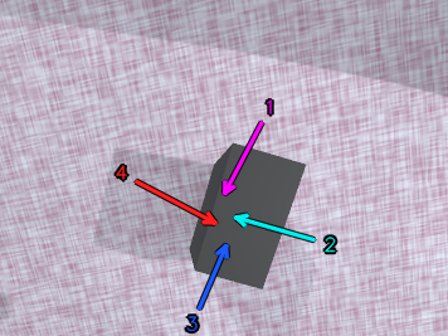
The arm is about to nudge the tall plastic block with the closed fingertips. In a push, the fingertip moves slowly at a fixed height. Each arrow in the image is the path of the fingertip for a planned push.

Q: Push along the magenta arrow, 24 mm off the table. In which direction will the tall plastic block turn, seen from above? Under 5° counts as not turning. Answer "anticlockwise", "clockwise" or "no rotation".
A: anticlockwise
